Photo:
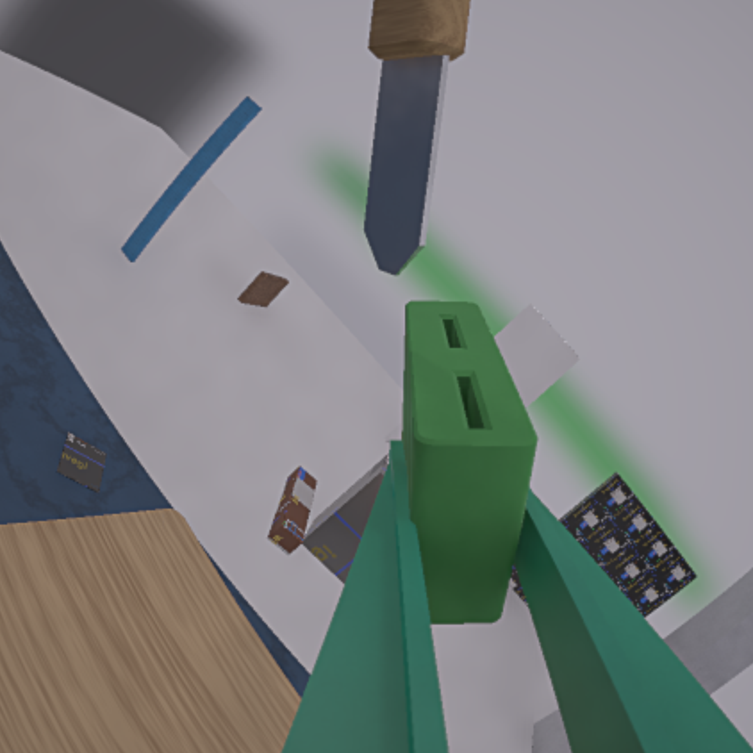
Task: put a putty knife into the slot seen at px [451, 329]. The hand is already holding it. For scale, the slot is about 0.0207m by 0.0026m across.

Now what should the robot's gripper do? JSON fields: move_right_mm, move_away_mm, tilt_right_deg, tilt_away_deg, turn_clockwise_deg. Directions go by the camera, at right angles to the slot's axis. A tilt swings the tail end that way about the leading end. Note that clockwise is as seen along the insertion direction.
{"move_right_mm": 14.5, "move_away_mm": 0.4, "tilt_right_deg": -6, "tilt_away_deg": -3, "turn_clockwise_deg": 38}

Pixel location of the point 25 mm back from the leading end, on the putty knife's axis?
(401, 159)

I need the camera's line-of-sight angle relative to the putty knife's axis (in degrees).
79.2

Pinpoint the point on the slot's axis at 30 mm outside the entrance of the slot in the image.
(457, 197)

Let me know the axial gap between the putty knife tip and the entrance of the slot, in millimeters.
12.9

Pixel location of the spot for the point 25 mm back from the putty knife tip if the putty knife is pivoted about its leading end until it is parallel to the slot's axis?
(388, 159)

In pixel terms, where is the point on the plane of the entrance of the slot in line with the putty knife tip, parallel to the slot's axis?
(387, 327)
